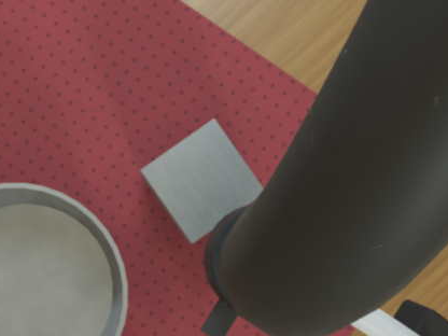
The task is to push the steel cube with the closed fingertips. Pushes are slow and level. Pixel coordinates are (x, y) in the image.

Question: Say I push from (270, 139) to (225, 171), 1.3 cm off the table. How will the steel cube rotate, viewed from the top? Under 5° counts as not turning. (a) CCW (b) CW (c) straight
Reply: c
